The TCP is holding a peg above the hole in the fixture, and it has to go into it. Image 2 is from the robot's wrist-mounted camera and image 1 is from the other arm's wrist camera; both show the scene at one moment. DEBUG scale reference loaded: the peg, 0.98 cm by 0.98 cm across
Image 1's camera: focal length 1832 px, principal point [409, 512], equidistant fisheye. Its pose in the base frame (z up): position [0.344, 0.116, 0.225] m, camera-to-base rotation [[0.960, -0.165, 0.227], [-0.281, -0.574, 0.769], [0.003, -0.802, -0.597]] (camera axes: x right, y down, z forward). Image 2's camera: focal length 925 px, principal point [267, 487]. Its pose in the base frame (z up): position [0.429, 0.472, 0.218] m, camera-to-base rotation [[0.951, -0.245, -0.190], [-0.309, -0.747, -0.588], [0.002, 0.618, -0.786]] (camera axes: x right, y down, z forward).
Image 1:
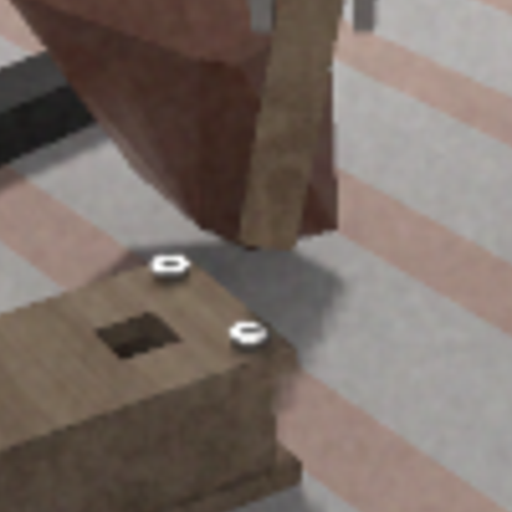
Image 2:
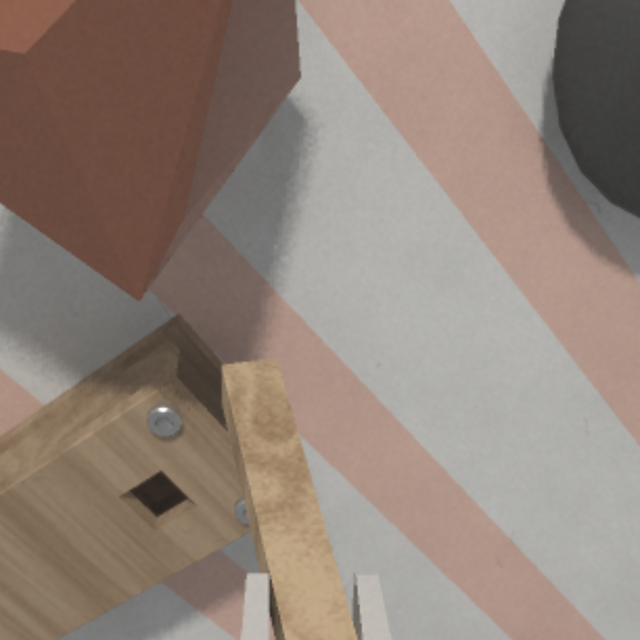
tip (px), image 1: [268, 228]
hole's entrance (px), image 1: [137, 335]
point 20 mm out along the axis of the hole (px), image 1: [127, 225]
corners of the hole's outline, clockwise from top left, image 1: [90, 331], [151, 310], [183, 339], [121, 361]
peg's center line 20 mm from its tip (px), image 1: [285, 140]
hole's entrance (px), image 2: [158, 501]
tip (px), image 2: [249, 381]
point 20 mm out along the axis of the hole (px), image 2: [148, 570]
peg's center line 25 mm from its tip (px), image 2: [277, 491]
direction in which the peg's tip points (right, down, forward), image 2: [-0.19, -0.78, 0.60]
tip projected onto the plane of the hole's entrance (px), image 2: [249, 371]
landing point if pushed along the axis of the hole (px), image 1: [269, 246]
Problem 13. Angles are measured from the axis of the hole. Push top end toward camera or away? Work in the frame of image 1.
away
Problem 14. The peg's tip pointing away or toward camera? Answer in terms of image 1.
away
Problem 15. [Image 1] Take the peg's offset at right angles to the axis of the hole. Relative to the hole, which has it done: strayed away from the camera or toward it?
away
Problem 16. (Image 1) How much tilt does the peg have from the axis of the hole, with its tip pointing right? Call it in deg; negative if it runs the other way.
-9
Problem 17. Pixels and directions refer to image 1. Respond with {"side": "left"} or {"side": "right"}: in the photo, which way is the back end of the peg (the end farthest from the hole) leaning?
{"side": "right"}
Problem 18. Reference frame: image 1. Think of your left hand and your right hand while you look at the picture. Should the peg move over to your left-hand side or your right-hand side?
It should move over to the left-hand side.
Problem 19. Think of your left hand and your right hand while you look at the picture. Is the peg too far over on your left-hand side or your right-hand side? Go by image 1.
It's too far over on the right-hand side.
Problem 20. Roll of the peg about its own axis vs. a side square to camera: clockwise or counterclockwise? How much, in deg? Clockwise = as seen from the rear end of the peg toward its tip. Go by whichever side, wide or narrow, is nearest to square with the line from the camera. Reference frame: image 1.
Hard to tell from this view: somewhere between 12° clockwise and 26° counterclockwise. A closer look or another angle would help.
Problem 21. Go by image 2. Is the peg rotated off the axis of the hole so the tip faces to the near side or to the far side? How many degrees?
13° to the near side
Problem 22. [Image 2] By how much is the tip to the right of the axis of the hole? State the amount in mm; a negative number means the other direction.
+14.8
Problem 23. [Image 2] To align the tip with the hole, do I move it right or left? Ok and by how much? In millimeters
14.8 mm left
